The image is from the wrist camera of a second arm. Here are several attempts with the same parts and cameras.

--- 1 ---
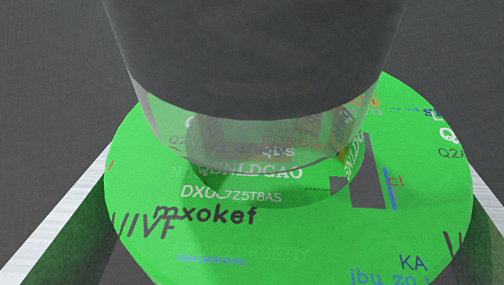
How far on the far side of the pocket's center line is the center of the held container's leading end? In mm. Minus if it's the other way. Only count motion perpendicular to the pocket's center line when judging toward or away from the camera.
-5.2

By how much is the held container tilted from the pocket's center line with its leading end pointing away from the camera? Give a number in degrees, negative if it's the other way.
0

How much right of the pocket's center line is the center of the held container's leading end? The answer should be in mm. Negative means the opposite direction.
-4.7

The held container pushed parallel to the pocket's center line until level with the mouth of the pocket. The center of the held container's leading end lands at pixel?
[257, 146]

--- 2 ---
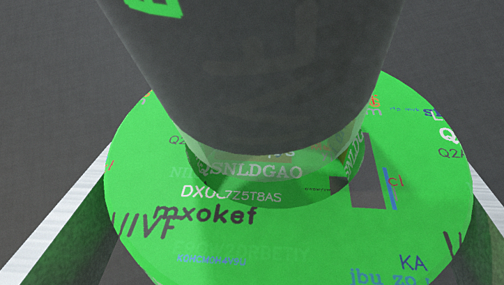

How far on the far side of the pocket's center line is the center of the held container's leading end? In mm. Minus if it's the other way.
2.5

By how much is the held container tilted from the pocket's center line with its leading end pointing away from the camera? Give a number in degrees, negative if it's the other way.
14

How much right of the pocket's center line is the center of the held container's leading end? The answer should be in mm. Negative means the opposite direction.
-1.6

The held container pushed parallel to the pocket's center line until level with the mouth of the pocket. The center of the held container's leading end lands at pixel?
[269, 127]
